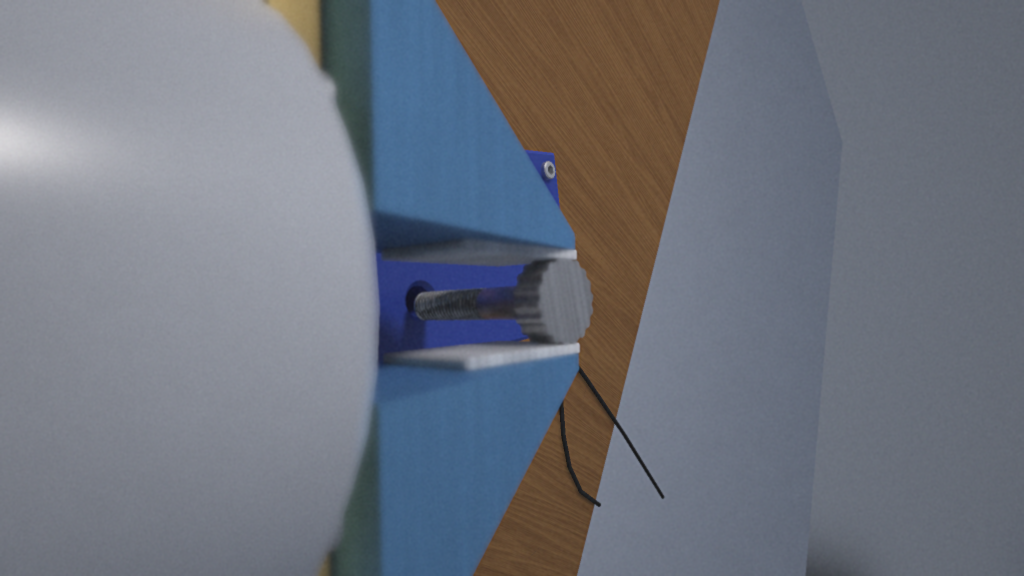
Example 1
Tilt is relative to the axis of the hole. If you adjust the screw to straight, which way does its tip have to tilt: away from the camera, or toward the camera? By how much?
Toward the camera, 2 degrees

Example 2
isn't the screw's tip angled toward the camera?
no

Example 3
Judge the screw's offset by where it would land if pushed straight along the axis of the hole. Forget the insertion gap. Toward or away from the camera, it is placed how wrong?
Too much toward the camera

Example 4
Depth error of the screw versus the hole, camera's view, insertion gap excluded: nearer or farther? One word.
nearer

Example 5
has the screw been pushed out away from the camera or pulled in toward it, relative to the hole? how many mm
pulled in toward the camera, 1.5 mm

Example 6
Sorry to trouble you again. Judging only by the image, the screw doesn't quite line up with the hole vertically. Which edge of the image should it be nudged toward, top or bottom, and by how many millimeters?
Top, 1.1 mm
